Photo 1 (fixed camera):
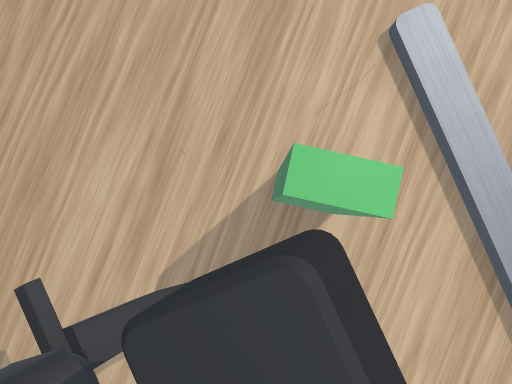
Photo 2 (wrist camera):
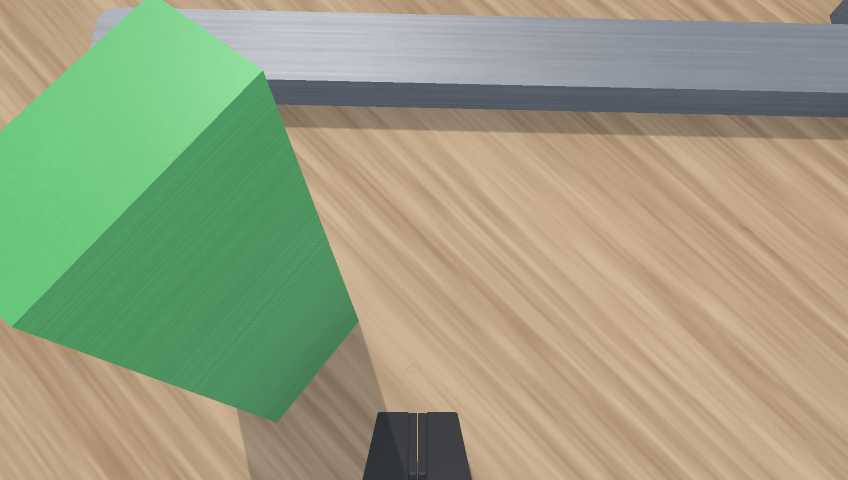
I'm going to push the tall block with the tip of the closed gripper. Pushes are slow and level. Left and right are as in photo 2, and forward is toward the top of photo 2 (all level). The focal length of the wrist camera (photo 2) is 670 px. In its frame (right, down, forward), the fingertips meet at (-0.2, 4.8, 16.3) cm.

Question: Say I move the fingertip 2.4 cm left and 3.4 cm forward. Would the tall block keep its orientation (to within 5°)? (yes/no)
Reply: no
